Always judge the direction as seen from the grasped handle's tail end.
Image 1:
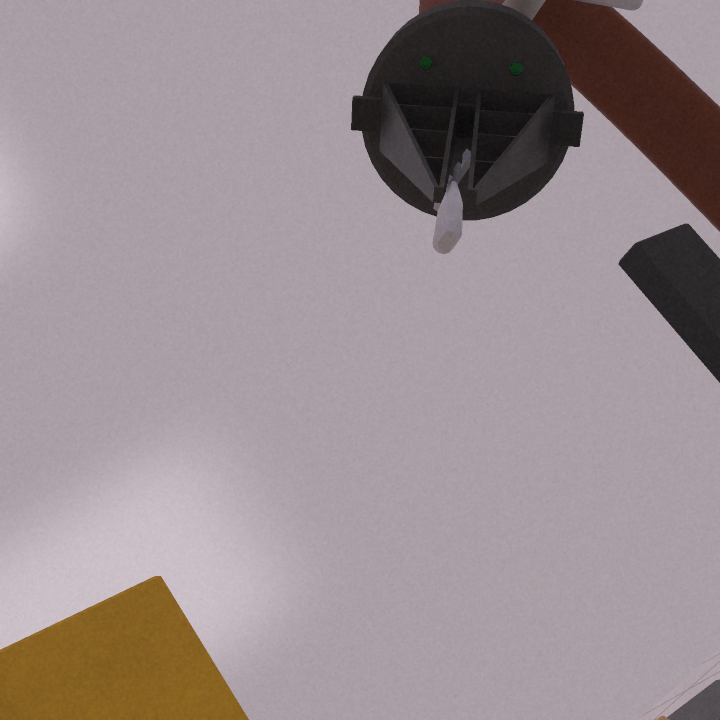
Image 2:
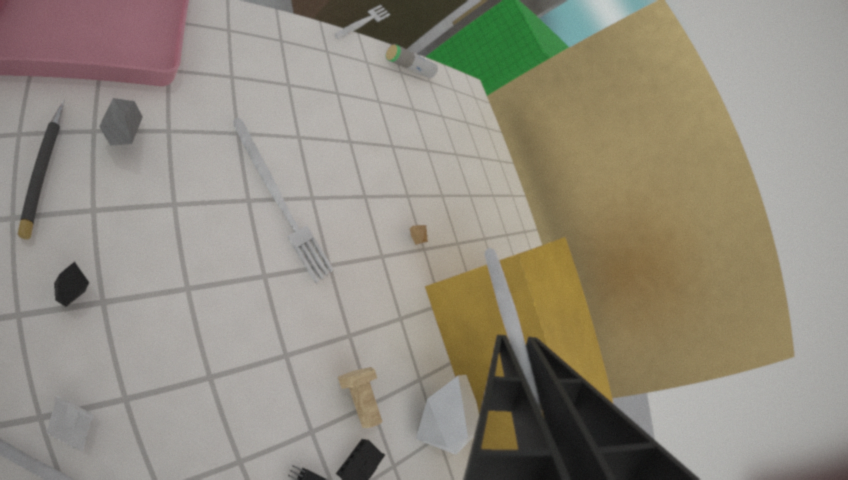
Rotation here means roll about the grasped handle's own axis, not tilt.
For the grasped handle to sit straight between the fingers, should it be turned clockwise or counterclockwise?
clockwise
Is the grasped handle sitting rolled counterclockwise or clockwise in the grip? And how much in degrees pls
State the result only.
30 degrees counterclockwise
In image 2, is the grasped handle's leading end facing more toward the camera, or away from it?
away
